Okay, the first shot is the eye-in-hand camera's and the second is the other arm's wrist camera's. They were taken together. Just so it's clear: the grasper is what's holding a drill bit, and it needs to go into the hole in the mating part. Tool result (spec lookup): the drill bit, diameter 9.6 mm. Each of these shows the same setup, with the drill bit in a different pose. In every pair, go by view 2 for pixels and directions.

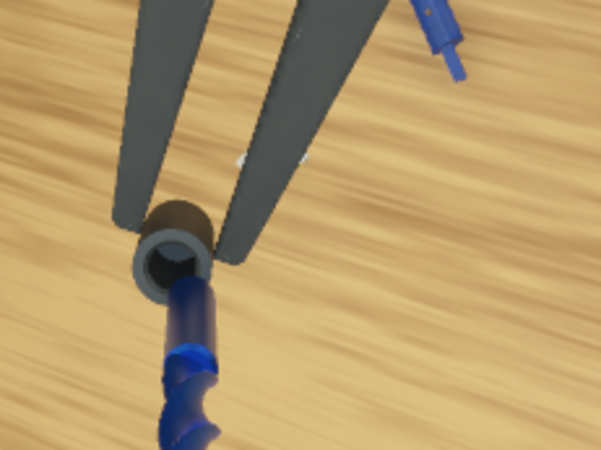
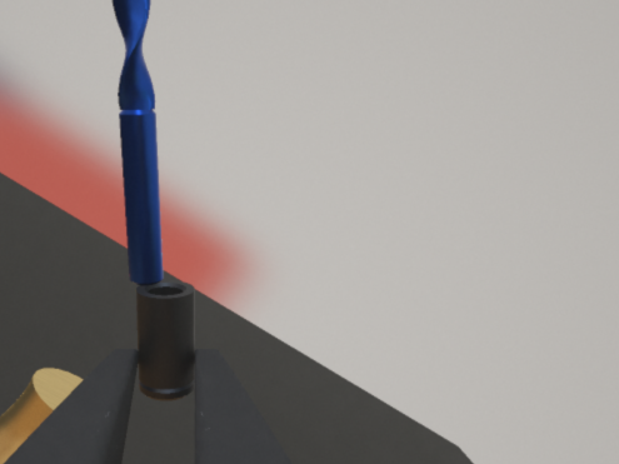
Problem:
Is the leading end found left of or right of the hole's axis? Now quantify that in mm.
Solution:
left, 5.3 mm
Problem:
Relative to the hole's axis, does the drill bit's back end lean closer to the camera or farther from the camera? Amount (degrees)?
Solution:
0°
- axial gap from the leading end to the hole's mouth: 0.8 mm

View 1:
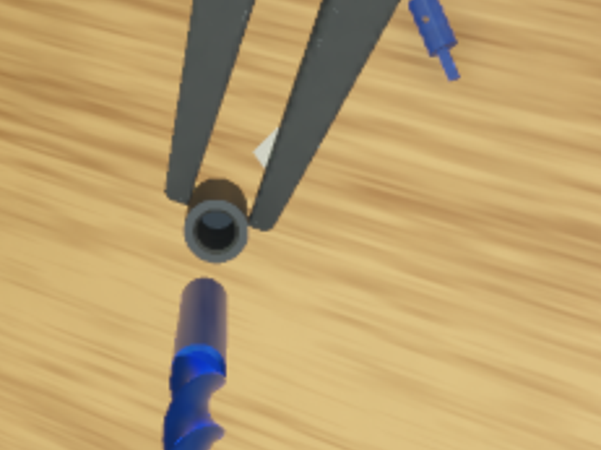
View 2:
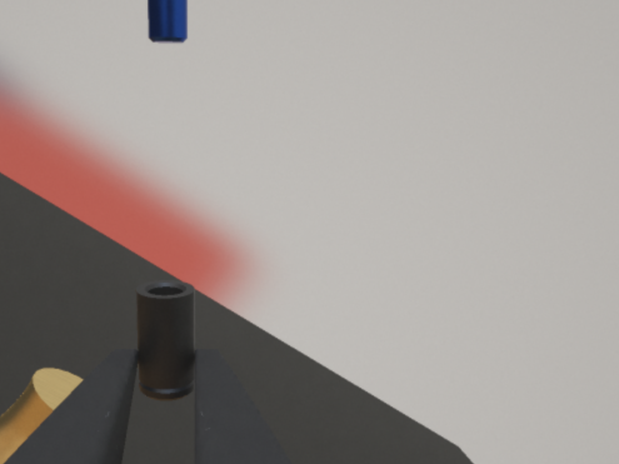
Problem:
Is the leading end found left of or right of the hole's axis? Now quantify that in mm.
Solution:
right, 1.6 mm
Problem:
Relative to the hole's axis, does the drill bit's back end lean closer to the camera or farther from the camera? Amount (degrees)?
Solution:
0°
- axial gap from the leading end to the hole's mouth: 63.8 mm

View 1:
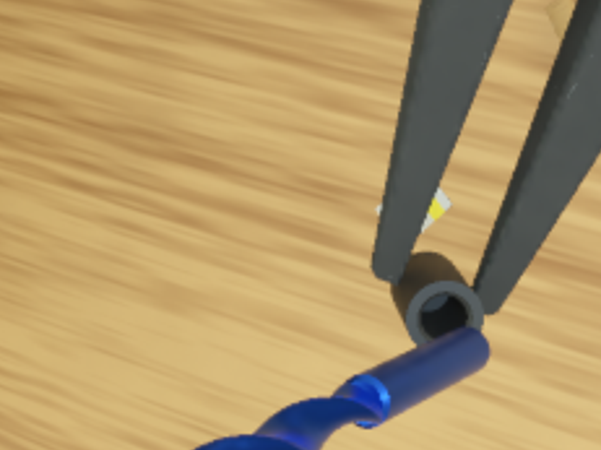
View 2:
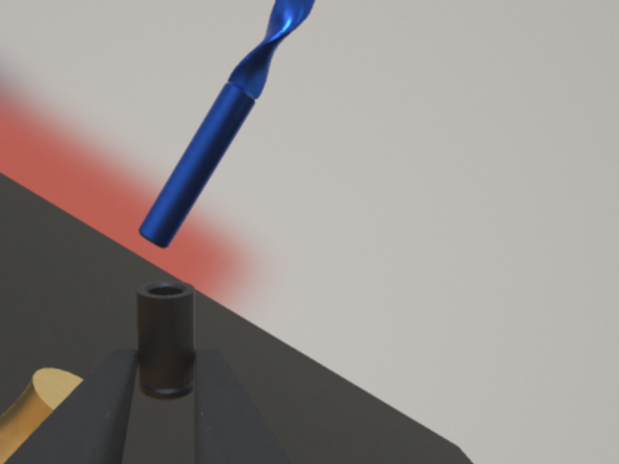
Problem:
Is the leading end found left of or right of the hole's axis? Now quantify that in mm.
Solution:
left, 3.6 mm
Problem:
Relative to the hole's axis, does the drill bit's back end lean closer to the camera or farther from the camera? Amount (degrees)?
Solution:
farther, 7°
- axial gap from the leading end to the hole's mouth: 13.2 mm

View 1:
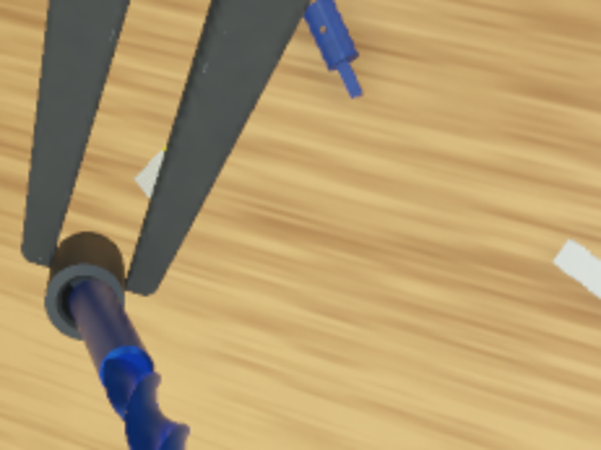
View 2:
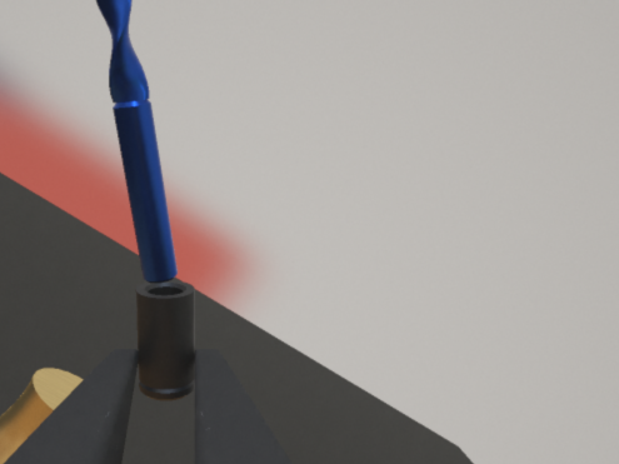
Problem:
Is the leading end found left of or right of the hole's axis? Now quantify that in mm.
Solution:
left, 1.2 mm
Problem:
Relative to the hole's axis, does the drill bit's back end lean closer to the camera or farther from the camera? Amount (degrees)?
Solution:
closer, 2°
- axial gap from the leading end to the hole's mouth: 3.6 mm
